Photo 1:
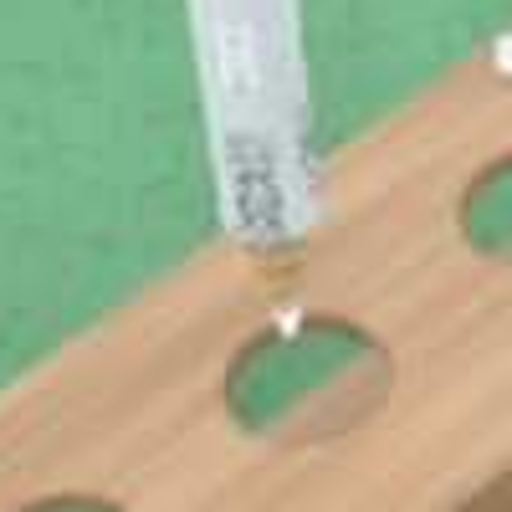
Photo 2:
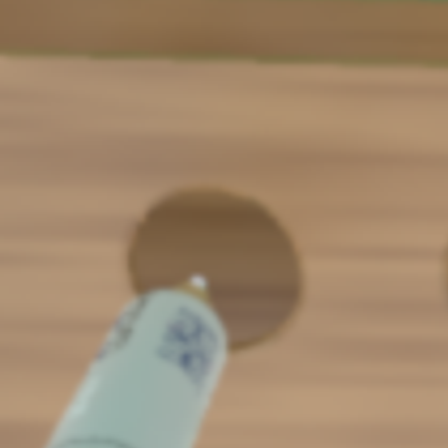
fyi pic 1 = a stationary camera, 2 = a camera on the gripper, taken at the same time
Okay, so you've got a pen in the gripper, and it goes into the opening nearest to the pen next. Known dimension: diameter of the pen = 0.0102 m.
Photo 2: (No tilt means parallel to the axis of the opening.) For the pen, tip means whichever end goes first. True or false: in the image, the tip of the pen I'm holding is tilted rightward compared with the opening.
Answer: False
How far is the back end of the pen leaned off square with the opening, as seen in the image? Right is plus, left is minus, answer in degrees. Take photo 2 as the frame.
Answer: 5°
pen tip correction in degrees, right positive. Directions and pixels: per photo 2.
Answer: 5
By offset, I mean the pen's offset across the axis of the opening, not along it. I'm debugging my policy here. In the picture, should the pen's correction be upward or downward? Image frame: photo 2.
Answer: Downward
